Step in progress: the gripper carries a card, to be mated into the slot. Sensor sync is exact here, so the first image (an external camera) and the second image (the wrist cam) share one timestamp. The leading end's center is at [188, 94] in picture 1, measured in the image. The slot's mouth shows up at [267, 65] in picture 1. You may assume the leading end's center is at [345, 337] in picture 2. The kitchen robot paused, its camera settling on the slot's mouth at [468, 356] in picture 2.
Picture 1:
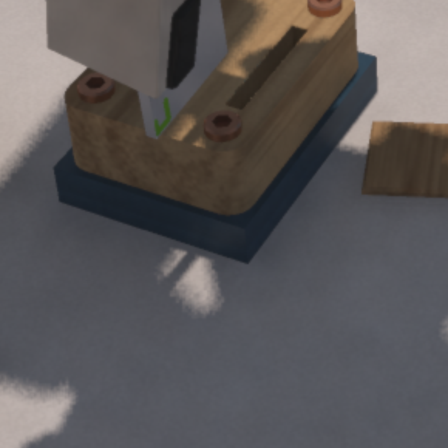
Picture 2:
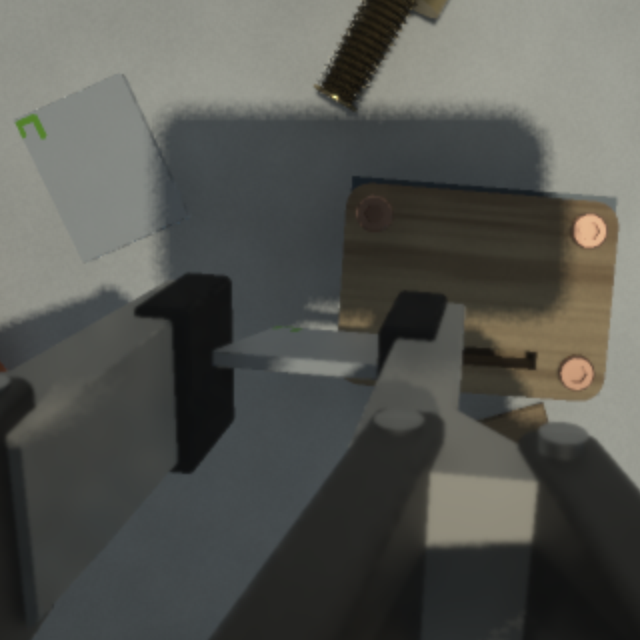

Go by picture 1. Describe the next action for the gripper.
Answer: Tilt the card's back end 2° right, pivoting on its leading end. Move the card 14.5 mm right and 16.3 mm farther from the camera. Then guide it straight in.
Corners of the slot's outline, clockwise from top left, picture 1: [291, 24], [307, 29], [241, 109], [225, 104]
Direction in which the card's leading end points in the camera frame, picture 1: [0.04, 0.81, 0.59]
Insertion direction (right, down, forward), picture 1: [0.01, 0.83, 0.56]
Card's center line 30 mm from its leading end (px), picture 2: [302, 363]
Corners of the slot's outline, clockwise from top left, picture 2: [401, 341], [537, 352], [535, 370], [399, 360]
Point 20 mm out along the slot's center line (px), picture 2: [466, 376]
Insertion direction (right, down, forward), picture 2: [-0.02, -0.10, 0.99]
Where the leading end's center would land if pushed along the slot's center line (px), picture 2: [353, 330]
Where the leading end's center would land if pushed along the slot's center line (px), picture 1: [192, 132]
